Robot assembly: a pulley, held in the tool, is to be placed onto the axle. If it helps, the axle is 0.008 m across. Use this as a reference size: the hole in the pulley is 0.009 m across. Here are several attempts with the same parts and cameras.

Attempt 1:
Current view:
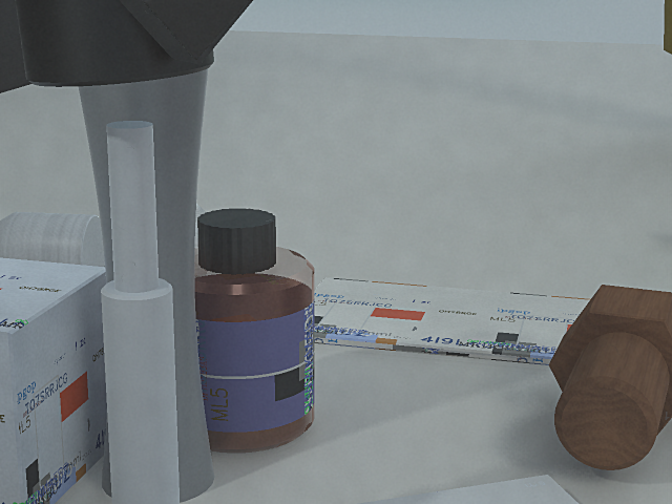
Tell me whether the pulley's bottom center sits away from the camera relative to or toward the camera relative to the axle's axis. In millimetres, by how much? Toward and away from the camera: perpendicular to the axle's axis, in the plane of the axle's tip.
away, 1.5 mm
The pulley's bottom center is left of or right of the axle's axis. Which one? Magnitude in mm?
left, 0.9 mm
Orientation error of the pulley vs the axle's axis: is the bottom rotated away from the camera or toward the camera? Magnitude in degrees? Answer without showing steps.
toward, 2°
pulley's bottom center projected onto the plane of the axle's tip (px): (124, 123)
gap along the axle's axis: 8.7 mm

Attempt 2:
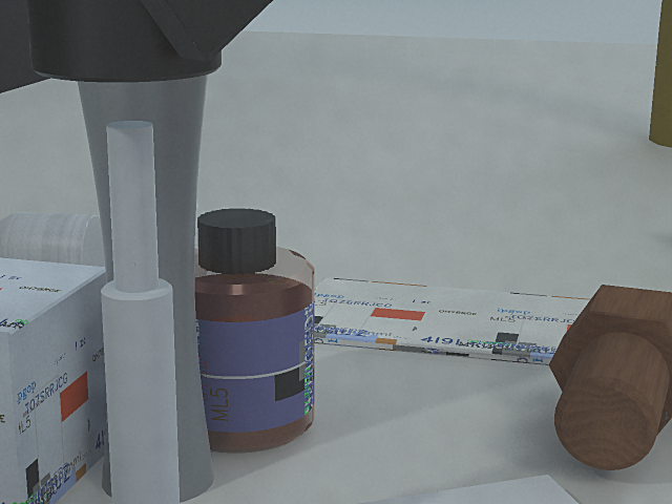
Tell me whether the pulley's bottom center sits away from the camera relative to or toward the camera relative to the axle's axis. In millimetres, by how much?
away, 0.1 mm
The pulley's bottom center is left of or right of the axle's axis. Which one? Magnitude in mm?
right, 0.1 mm
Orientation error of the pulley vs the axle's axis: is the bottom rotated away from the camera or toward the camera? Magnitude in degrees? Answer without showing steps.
0°
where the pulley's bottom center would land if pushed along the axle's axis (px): (130, 124)
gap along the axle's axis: 9.6 mm

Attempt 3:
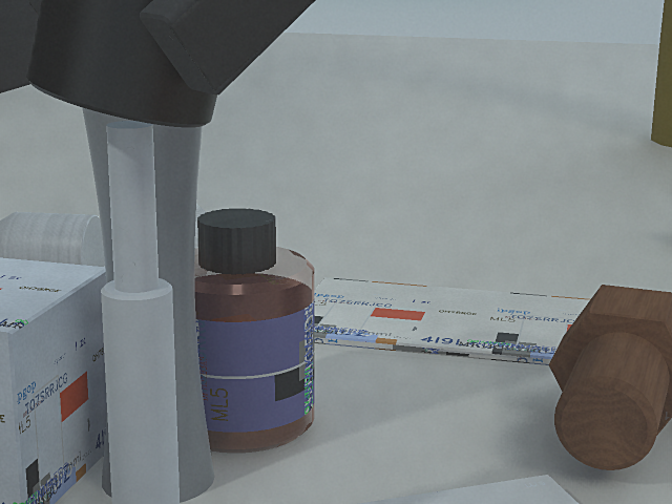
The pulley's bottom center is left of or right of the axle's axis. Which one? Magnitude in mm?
left, 1.5 mm
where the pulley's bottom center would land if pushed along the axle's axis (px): (120, 124)
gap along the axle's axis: 4.0 mm

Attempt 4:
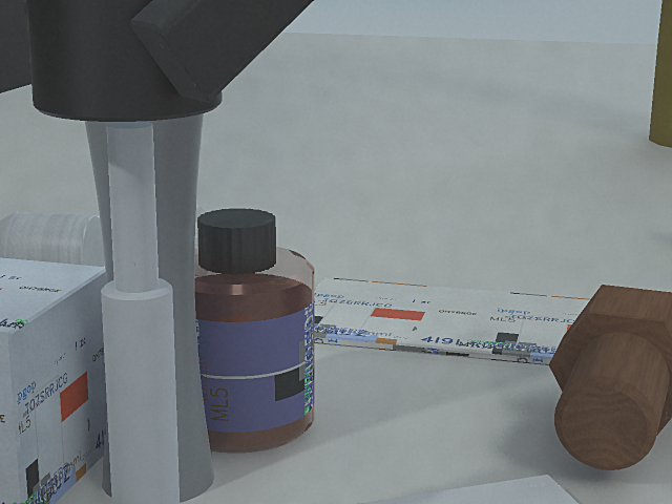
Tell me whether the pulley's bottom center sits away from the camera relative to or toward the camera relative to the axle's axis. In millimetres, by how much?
0.0 mm
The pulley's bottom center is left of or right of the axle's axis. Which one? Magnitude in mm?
0.0 mm
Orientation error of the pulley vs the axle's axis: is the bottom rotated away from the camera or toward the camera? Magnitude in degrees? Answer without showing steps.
0°
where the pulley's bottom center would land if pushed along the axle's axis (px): (129, 124)
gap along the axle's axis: 3.2 mm

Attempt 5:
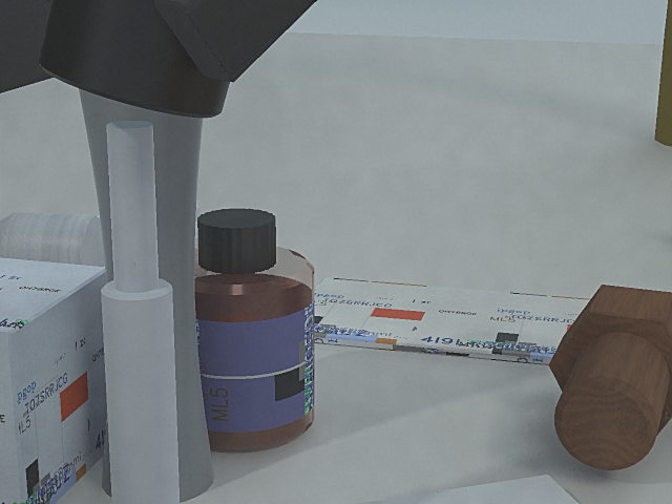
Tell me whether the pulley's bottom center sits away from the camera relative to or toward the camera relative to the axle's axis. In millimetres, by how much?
0.0 mm
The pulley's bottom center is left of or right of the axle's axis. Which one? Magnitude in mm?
right, 0.4 mm
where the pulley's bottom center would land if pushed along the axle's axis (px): (132, 124)
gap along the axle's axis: 6.0 mm

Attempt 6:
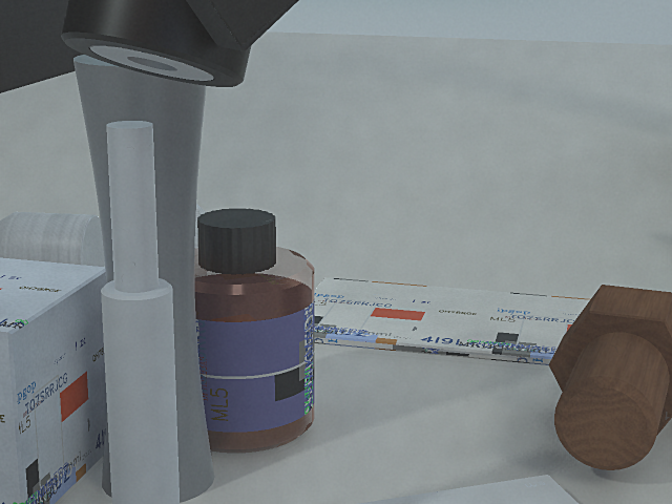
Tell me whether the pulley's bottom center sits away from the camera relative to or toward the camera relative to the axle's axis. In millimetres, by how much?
away, 2.4 mm
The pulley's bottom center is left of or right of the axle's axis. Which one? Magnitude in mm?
right, 4.3 mm
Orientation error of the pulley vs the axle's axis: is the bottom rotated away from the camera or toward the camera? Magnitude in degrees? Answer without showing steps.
toward, 15°
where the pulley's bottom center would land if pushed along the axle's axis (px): (154, 121)
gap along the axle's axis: 10.2 mm
